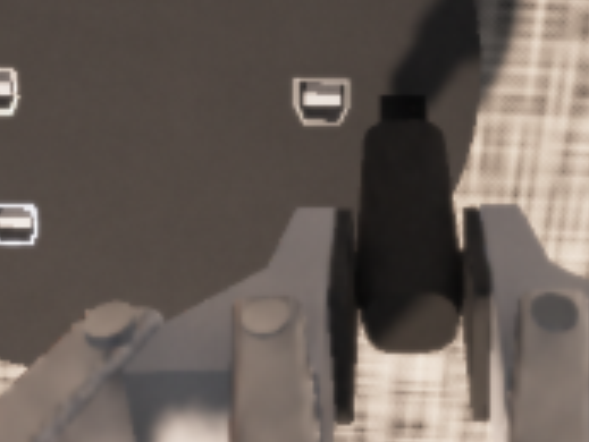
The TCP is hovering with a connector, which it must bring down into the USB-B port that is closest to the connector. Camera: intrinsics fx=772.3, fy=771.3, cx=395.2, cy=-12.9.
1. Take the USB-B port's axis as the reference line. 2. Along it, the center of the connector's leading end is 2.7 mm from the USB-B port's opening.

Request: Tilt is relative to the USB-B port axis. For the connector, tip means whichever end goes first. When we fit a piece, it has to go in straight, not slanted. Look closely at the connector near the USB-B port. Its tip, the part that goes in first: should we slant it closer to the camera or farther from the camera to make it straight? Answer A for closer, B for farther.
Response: A
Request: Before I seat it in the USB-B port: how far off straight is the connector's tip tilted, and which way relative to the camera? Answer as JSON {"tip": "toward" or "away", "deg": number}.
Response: {"tip": "away", "deg": 2}
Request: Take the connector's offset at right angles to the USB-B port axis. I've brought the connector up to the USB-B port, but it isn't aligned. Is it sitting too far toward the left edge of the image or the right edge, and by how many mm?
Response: The right edge, 15 mm
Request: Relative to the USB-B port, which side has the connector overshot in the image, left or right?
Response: Right
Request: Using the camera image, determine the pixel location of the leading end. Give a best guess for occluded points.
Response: (402, 112)
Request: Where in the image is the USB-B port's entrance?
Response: (321, 102)
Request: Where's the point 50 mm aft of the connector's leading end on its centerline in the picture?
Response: (410, 311)
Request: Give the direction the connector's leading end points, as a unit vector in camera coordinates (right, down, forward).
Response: [-0.01, -0.31, 0.95]
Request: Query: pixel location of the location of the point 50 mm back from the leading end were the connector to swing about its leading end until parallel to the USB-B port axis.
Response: (406, 325)
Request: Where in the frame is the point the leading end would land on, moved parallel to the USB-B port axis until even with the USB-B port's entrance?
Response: (402, 105)
